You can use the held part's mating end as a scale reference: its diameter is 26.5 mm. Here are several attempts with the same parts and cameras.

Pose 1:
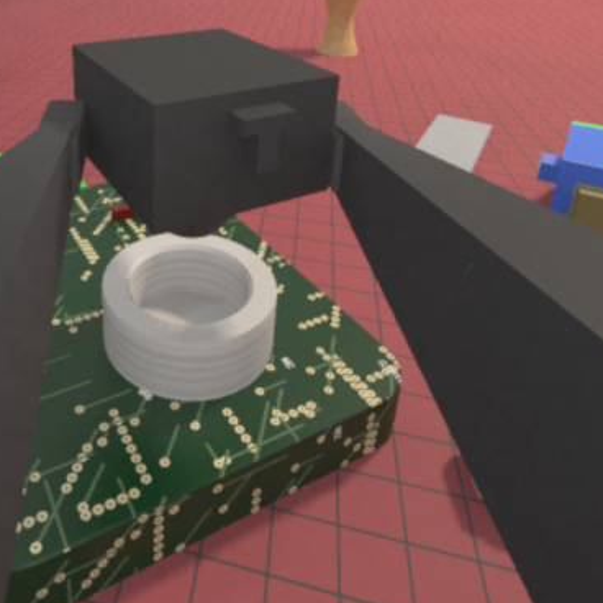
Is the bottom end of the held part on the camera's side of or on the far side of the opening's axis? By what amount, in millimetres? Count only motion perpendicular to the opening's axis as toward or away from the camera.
far side, 0.2 mm
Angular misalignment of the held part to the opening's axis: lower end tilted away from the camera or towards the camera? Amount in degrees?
0 degrees
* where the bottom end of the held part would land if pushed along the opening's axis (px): [188, 279]
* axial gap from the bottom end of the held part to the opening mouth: 15.6 mm

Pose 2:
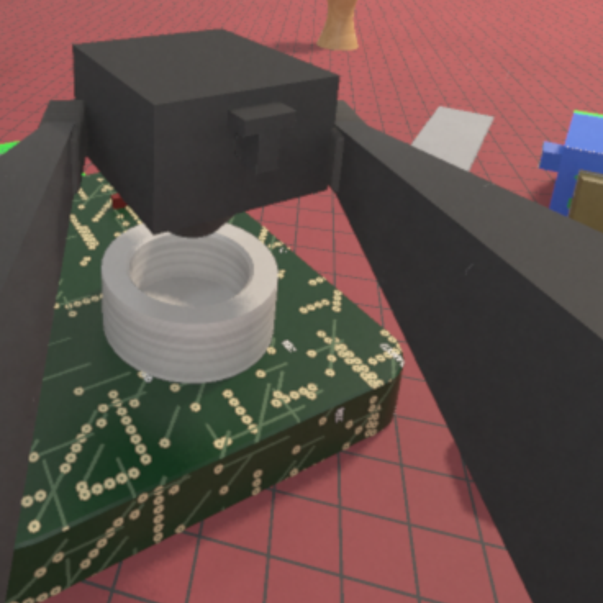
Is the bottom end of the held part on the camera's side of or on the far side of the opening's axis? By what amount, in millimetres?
0.0 mm
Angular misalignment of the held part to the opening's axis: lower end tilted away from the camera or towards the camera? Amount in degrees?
0 degrees
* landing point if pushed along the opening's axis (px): [189, 263]
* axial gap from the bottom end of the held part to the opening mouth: 11.1 mm
